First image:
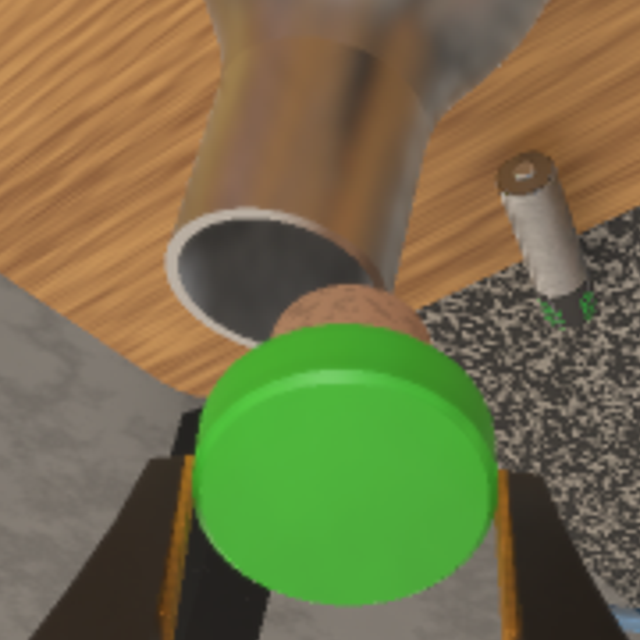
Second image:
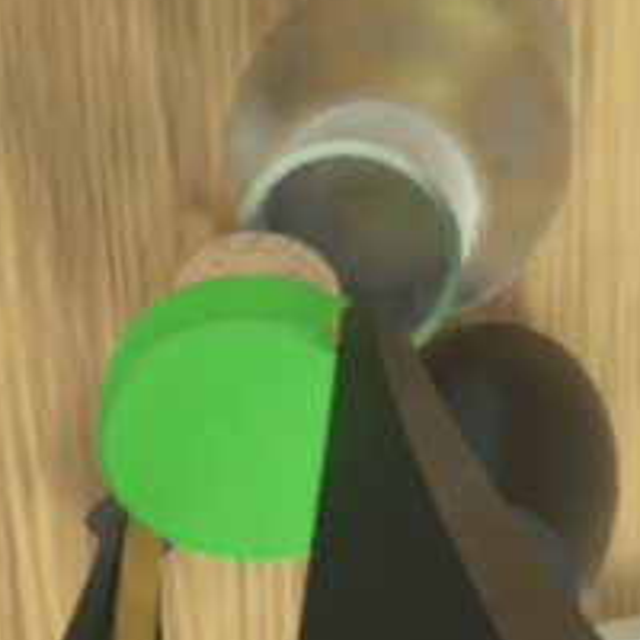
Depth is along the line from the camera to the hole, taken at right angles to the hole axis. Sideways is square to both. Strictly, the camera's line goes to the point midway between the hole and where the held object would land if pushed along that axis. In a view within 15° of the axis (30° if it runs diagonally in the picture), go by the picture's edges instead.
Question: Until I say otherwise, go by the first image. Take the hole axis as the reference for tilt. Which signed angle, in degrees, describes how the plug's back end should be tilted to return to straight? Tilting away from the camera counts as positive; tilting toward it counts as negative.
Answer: +20.3°
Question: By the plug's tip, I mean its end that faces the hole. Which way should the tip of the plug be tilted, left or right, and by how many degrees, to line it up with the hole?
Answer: Right, 5.6 degrees
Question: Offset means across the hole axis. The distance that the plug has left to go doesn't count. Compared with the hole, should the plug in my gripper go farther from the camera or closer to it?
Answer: It should go closer to the camera.
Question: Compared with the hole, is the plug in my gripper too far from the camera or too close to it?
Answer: It's too far from the camera.
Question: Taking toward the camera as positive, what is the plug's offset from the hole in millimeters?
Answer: -2.5 mm
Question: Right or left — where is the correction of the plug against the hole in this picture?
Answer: Left
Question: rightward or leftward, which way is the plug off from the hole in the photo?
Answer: rightward
